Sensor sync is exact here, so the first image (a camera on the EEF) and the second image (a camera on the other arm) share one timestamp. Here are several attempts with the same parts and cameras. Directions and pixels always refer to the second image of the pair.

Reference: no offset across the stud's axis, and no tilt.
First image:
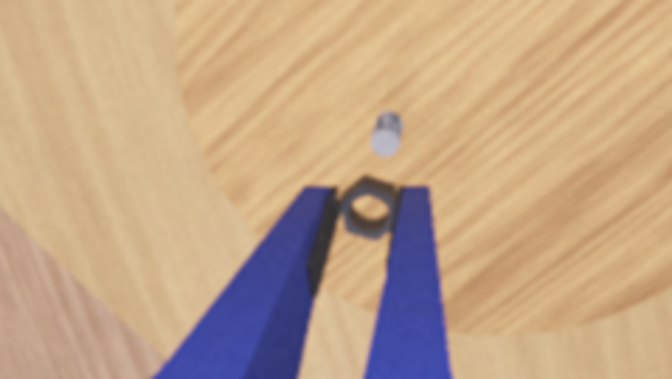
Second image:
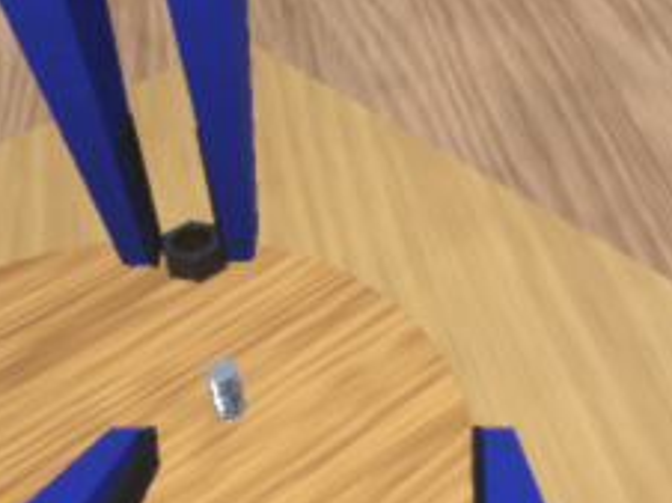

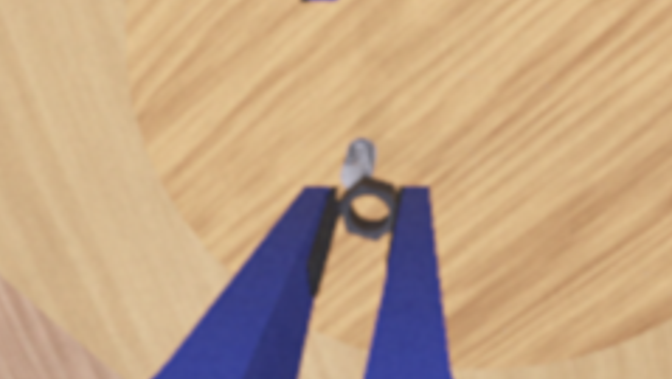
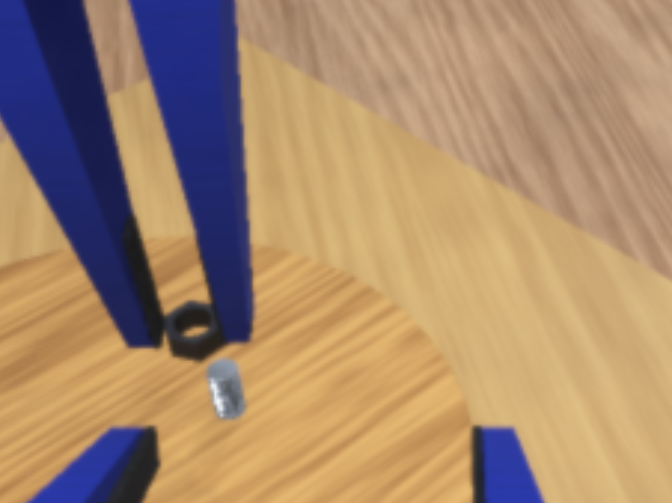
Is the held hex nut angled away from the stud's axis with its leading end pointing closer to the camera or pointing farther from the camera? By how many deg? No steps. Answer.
5° farther
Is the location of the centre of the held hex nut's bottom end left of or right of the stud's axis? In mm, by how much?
3.0 mm left
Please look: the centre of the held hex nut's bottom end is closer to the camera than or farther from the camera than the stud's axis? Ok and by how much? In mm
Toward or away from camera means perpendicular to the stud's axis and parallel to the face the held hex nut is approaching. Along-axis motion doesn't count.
2.3 mm farther
